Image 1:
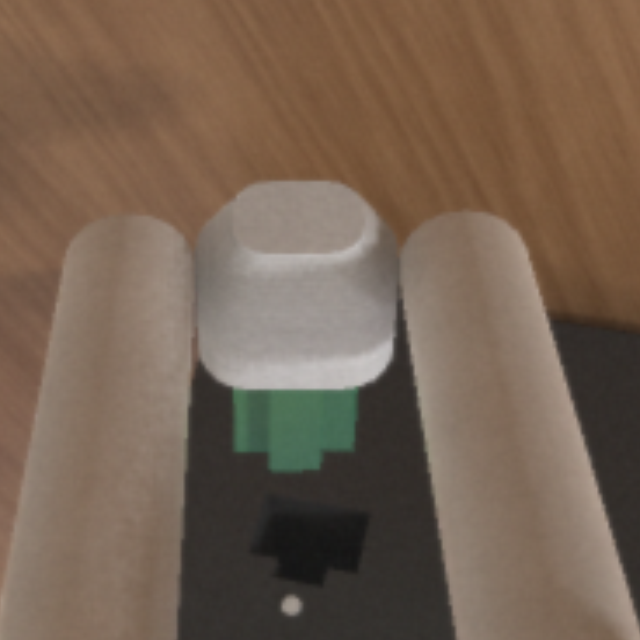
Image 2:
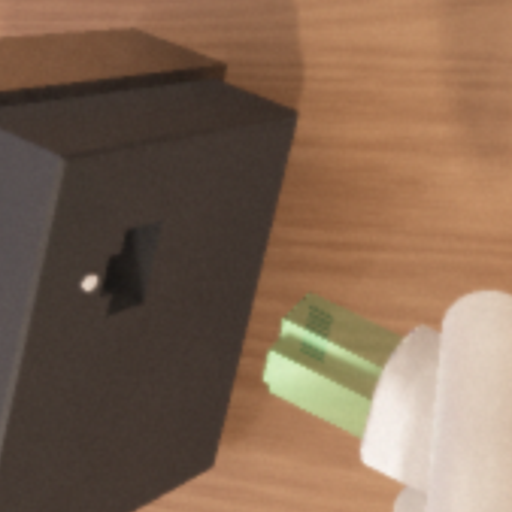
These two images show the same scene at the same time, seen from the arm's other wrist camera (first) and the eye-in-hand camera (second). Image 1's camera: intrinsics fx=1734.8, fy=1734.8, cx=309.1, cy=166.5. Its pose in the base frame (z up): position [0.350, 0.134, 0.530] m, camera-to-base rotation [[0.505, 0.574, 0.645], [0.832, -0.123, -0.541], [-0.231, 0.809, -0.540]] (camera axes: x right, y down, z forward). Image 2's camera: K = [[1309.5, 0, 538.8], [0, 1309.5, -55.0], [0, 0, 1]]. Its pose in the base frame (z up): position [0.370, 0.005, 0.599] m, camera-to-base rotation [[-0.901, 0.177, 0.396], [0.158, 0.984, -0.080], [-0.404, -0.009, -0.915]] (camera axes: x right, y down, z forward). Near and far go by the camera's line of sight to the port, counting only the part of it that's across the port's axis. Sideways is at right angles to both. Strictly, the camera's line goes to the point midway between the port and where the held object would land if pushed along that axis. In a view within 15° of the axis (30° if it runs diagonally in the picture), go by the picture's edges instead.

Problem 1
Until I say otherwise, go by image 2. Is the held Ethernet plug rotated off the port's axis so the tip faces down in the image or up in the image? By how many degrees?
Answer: up, 1 deg
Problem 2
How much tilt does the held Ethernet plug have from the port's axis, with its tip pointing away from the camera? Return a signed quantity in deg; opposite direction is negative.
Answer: -9
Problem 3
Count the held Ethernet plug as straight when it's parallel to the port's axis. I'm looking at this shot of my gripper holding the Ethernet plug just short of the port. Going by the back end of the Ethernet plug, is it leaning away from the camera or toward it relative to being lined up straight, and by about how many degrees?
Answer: Away from the camera, 9°
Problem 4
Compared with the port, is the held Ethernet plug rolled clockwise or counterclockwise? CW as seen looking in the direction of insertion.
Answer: counterclockwise
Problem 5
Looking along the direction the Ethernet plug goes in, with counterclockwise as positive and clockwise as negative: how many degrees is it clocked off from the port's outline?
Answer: 15°
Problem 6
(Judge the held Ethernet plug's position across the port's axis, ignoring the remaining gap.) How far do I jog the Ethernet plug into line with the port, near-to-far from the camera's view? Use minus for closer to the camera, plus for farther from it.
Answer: -1.1 mm
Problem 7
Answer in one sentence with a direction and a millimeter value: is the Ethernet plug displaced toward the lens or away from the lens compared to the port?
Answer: It is displaced 1.1 mm away from the lens.
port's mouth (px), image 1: (310, 532)
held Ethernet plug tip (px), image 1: (293, 423)
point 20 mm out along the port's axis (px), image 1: (291, 454)
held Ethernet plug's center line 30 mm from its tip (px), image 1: (297, 234)
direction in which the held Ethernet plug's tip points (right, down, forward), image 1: [-0.02, 0.66, 0.76]
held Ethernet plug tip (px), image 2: (288, 340)
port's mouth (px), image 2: (135, 267)
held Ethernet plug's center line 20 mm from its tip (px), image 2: (425, 409)
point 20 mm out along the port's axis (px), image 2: (253, 323)
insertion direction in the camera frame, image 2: [-0.88, -0.27, 0.39]
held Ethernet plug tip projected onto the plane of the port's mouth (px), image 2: (139, 269)
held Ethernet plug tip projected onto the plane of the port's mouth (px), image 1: (316, 525)
